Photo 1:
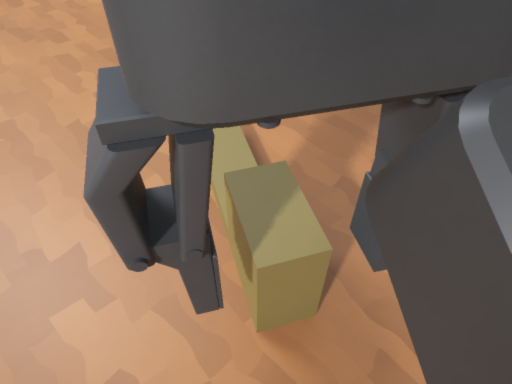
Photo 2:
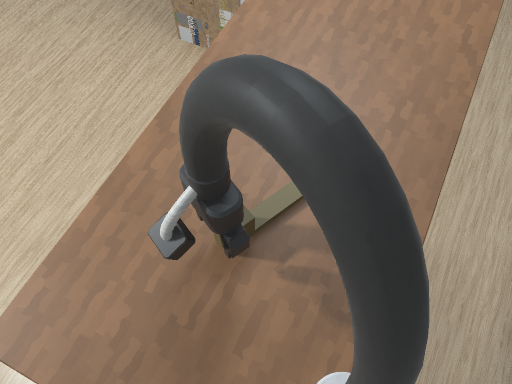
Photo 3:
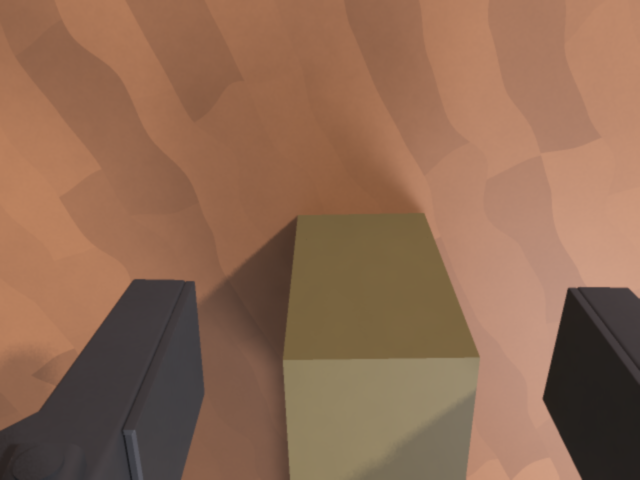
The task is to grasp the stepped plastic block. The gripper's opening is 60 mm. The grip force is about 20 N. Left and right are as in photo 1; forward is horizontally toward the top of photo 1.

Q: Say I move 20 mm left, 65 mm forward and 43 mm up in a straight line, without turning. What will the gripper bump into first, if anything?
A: Nothing
